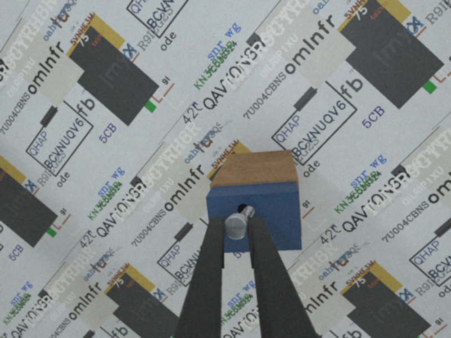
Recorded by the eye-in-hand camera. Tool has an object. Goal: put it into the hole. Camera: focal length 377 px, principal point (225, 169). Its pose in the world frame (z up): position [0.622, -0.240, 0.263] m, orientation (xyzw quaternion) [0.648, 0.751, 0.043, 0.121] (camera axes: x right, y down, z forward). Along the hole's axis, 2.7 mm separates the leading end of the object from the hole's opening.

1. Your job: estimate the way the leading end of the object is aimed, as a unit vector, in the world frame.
[0.07, 0.14, -0.99]

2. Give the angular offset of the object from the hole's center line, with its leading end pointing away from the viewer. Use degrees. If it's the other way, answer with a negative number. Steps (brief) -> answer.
Leading end at (249, 210)
30 mm back along its center line: (237, 225)
If it were straight, that would be at (245, 231)
The difference has a component of 3.4 px toward the viewer
At about 1.95 px/mm, that's 3.4 / 1.95 = 1.7 mm
Its rear end leans asin(1.7 / 30) = 3° that way, so its leading end points away from the viewer
=> 3

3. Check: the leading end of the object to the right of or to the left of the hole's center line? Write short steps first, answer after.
Leading end at (249, 210), hole at (243, 209)
Gap along the axis ≈ 2.7 mm
Pushed straight in, it lands at (249, 209)
Its miss has a component of 6.3 px to the right
Scale that way ≈ 1.78 px/mm
Offset = 6.3 / 1.78 = 3.5 mm
=> Right

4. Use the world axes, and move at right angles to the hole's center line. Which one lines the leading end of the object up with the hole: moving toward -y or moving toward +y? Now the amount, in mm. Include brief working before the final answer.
Move to the right ≈ -3.5 mm, along [0.06, 1.00, 0.00]
Move away from the viewer ≈ 0.9 mm, along [1.00, -0.06, 0.00]
y: -3.5 × 1.0 + 0.9 × -0.06 = -3.6 mm
=> -y, 3.6 mm

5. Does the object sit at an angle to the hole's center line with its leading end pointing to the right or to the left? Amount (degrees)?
Right, 8 degrees

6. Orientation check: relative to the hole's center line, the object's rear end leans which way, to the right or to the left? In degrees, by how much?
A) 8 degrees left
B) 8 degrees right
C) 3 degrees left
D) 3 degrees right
A

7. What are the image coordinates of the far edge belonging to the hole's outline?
(242, 214)

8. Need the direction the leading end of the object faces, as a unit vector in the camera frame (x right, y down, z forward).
[0.26, -0.13, 0.96]

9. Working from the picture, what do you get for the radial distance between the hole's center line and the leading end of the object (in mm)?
3.6 mm
